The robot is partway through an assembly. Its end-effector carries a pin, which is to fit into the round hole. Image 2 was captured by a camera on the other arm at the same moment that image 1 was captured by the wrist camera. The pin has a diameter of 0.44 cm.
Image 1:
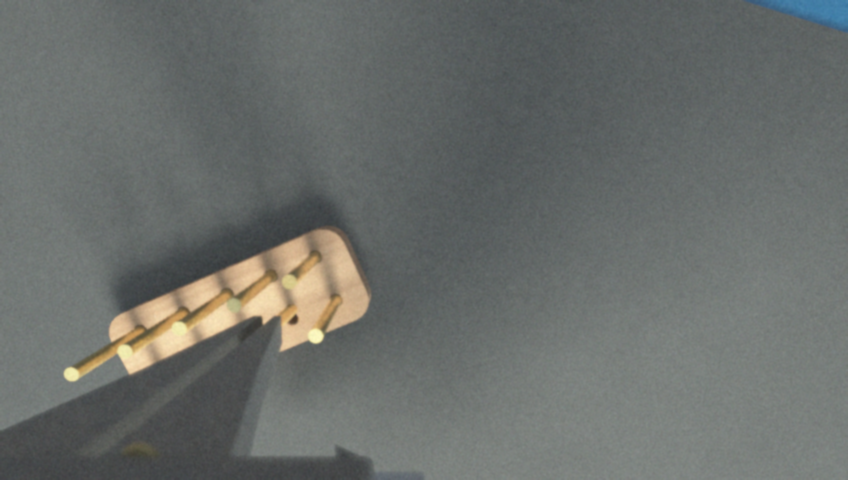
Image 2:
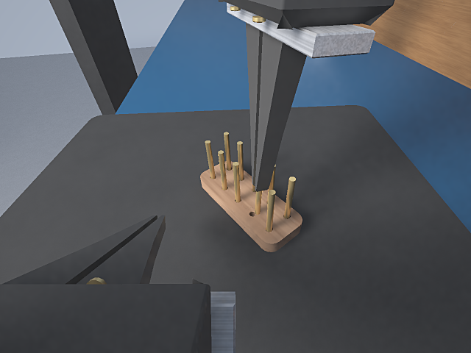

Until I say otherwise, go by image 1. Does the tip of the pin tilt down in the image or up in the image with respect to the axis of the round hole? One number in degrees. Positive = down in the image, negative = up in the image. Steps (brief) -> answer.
Tip at [291, 309]
10 mm back along its center line: [284, 316]
If it were straight, that would be at [284, 317]
The difference has a component of 1.4 px up in the image
At about 2.68 px/mm, that's 1.4 / 2.68 = 0.5 mm
Its back end leans asin(0.5 / 10) = 3° that way, so its tip points down in the image
Answer: 3

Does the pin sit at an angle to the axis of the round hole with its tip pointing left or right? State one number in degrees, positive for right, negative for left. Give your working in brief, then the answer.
Tip at [291, 309]
10 mm back along its center line: [284, 316]
If it were straight, that would be at [284, 317]
The difference has a component of 0.6 px left
At about 2.79 px/mm, that's 0.6 / 2.79 = 0.2 mm
Its back end leans asin(0.2 / 10) = 1° that way, so its tip points right
Answer: 1

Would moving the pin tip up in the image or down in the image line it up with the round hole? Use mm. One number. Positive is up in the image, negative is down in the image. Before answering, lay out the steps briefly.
Tip at [291, 309], round hole at [292, 318]
Gap along the axis ≈ 0.3 mm
Pushed straight in, it lands at [291, 309]
Its miss has a component of 9.6 px up in the image
Scale that way ≈ 2.53 px/mm
Offset = 9.6 / 2.53 = 3.8 mm
Answer: -3.8
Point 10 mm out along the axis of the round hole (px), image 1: [285, 327]
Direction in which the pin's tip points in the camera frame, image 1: [0.01, -0.11, 0.99]
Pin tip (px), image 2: [257, 212]
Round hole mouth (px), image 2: [252, 213]
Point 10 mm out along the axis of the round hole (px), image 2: [252, 205]
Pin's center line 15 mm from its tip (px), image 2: [258, 198]
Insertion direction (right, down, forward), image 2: [0.05, 0.73, 0.68]
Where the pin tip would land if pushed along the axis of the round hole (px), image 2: [257, 212]
